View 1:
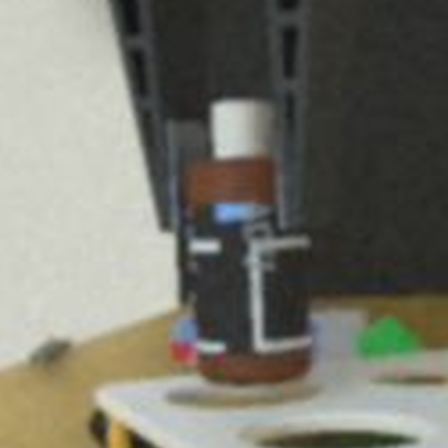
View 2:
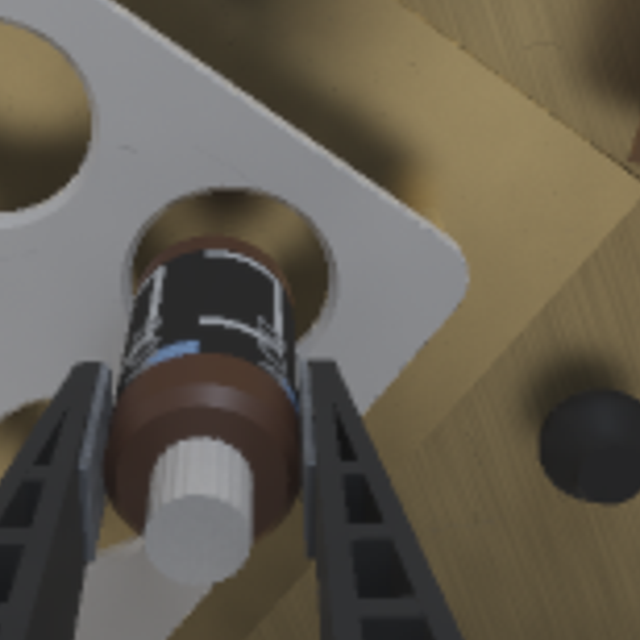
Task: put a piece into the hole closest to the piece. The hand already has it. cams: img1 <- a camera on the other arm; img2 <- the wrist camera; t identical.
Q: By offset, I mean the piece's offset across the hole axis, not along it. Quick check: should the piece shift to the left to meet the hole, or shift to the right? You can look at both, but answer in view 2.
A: It should shift to the right.

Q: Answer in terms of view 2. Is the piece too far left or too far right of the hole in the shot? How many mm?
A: Left, 2.6 mm
